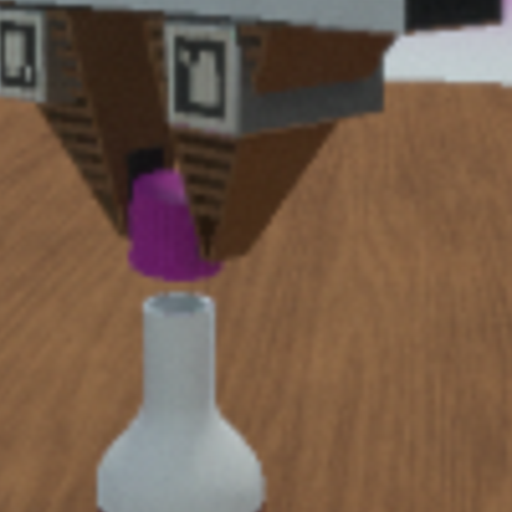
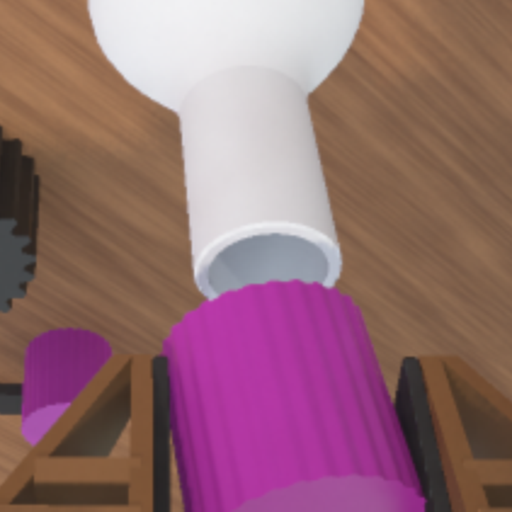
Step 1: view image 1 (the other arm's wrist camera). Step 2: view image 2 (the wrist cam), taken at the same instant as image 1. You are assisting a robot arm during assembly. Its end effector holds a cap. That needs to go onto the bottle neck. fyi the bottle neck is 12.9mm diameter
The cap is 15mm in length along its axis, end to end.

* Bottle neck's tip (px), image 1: (178, 303)
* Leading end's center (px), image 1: (176, 263)
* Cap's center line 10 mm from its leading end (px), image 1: (179, 210)
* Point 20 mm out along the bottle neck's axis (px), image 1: (178, 195)
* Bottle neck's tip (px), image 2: (268, 272)
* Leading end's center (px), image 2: (262, 344)
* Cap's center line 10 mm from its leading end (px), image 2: (294, 472)
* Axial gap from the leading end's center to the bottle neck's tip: 7.0 mm
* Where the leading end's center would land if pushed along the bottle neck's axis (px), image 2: (251, 267)
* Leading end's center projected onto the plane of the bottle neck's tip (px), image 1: (176, 300)
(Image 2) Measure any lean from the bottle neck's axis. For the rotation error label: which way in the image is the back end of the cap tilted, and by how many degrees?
Right, 6.0°
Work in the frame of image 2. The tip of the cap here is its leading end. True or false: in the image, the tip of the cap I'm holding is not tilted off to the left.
False
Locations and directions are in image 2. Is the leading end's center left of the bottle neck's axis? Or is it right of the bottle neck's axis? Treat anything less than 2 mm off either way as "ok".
ok
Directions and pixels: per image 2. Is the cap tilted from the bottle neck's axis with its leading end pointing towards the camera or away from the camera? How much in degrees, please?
1.2° towards
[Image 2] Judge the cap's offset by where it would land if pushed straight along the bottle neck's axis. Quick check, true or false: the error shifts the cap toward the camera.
True
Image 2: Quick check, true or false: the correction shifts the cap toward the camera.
False
